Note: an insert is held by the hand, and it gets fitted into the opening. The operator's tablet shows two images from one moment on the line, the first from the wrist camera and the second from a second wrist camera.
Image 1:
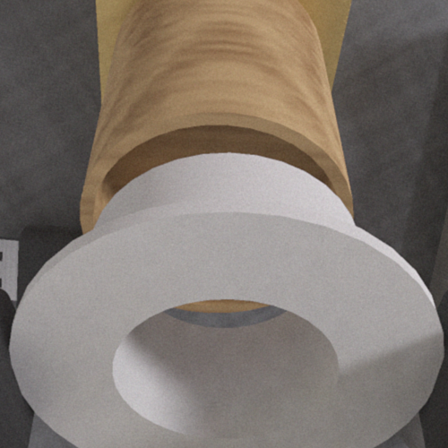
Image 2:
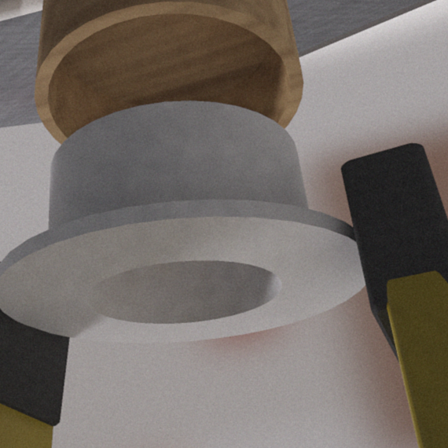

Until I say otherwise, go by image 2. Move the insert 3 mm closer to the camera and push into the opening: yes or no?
No. Swing the insert's rear end 3° closer to the camera, pivoting on its leading end. Then make that move, and push it straight in.
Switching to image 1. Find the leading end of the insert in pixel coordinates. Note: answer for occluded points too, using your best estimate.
(224, 264)
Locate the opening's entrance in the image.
(216, 227)
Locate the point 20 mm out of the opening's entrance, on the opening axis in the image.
(215, 327)
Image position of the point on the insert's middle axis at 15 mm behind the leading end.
(225, 347)
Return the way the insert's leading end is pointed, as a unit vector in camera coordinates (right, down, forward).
[0.01, -0.68, 0.73]
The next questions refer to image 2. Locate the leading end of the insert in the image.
(174, 174)
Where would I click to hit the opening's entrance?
(169, 105)
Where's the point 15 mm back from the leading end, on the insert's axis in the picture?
(181, 265)
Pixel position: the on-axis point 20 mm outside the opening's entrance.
(175, 214)
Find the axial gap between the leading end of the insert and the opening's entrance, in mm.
11 mm
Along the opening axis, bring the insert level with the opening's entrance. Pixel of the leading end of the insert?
(171, 118)
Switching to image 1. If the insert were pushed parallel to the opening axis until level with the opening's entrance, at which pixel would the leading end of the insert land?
(224, 212)
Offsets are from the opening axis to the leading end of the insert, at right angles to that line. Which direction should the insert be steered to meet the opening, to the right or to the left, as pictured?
It should be steered to the left.
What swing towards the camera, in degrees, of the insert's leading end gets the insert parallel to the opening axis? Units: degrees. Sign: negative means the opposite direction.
3
